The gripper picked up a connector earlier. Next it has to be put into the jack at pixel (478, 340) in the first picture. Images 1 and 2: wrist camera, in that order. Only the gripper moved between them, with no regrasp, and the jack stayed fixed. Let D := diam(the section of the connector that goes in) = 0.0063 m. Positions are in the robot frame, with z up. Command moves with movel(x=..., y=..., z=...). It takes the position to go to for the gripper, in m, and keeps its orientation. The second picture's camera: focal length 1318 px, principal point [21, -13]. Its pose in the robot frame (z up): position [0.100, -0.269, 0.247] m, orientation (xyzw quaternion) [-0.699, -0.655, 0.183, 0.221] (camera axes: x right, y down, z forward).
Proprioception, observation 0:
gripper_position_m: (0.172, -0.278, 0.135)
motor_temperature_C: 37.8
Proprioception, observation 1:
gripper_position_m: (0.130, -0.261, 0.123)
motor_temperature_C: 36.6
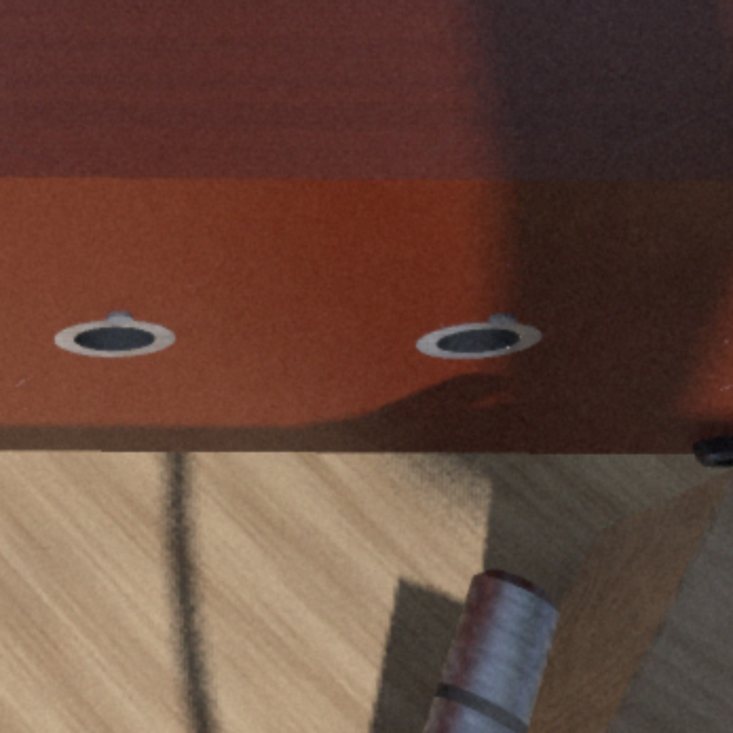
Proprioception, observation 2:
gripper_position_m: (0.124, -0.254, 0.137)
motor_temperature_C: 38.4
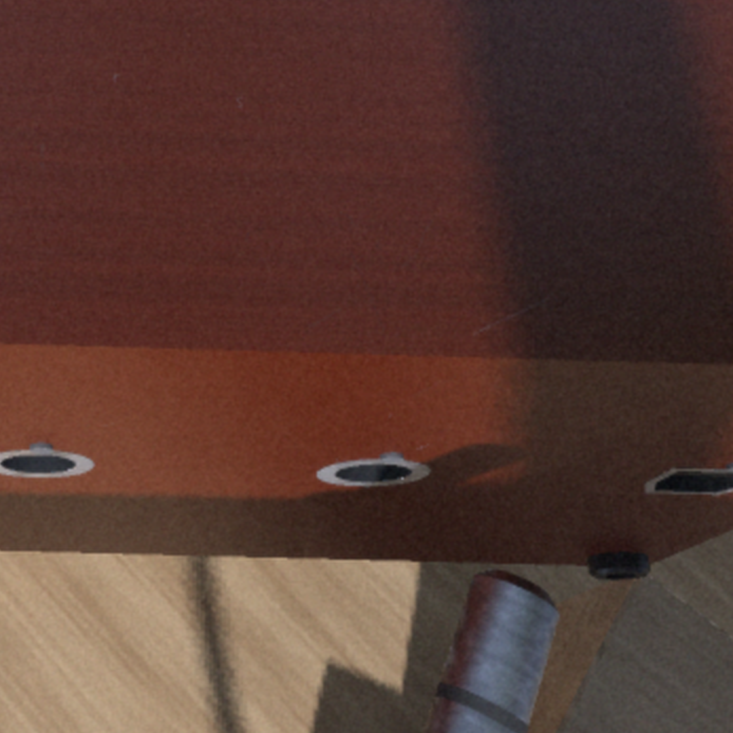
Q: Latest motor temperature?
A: 38.4 C

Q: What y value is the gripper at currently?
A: -0.254

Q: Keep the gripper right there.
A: movel(x=0.124, y=-0.254, z=0.137)

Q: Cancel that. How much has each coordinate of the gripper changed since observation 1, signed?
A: (-0.006, 0.007, 0.014)
